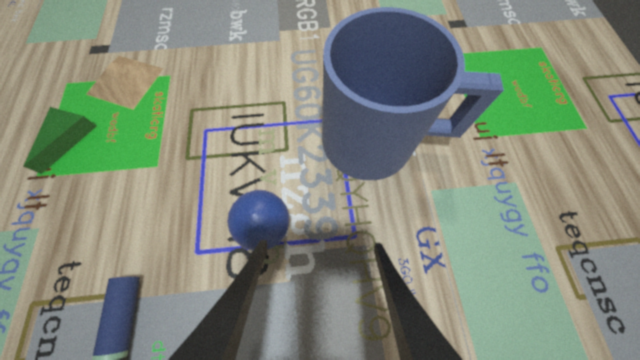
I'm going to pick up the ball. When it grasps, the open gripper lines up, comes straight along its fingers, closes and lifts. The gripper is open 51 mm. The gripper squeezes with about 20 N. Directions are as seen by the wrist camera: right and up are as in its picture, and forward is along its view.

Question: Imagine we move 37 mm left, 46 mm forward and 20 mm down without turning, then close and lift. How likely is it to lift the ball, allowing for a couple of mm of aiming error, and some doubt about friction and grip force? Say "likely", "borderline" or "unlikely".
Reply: unlikely
